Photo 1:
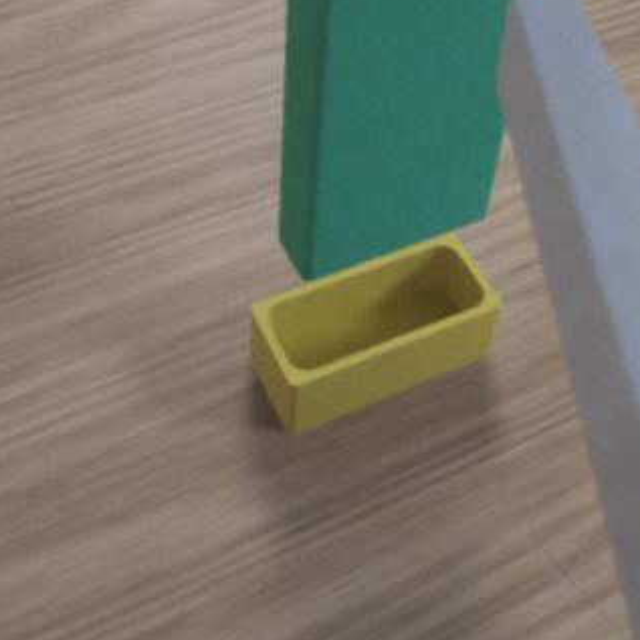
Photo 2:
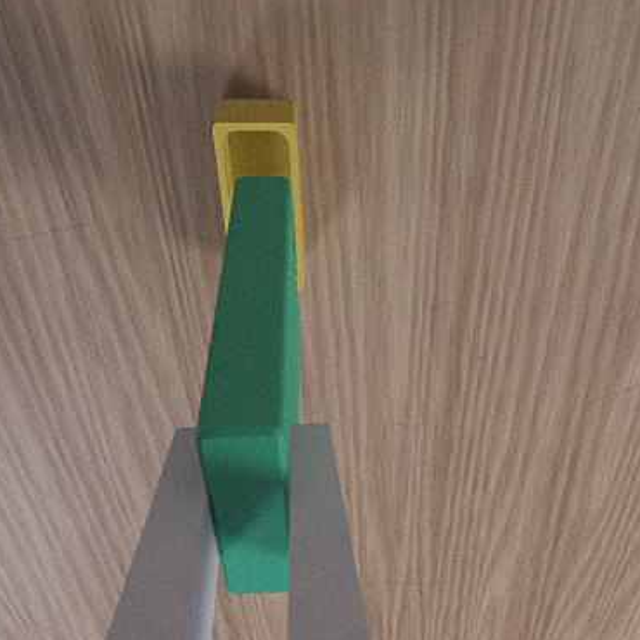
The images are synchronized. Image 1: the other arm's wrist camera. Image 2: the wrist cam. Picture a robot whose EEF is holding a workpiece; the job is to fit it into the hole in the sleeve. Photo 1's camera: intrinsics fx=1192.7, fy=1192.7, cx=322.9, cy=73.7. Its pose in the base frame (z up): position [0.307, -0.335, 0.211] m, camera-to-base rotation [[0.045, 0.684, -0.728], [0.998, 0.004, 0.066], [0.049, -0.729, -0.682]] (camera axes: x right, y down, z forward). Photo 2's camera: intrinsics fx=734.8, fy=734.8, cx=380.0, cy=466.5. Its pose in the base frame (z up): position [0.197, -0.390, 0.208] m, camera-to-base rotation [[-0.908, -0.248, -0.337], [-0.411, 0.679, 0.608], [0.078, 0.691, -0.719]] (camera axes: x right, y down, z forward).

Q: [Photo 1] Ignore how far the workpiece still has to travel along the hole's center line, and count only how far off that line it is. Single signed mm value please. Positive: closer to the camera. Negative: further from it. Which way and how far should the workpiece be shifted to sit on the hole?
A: 2
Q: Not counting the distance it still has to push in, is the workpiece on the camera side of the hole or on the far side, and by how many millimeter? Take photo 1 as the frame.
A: On the far side, 2 mm.
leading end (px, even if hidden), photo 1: [383, 228]
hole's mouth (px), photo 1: [377, 305]
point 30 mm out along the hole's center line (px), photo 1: [391, 195]
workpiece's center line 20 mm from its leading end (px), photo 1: [393, 148]
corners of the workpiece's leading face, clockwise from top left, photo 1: [281, 238], [453, 179], [482, 218], [306, 282]
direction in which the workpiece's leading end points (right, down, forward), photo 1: [-0.05, 0.73, 0.68]
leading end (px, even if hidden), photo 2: [269, 253]
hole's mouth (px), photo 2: [262, 213]
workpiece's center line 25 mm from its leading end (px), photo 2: [265, 312]
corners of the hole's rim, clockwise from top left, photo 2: [220, 130], [288, 130], [298, 285], [239, 286]
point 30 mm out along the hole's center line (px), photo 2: [256, 275]
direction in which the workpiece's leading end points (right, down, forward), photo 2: [-0.08, -0.69, 0.72]
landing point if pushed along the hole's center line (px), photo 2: [271, 216]
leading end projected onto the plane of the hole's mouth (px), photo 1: [374, 294]
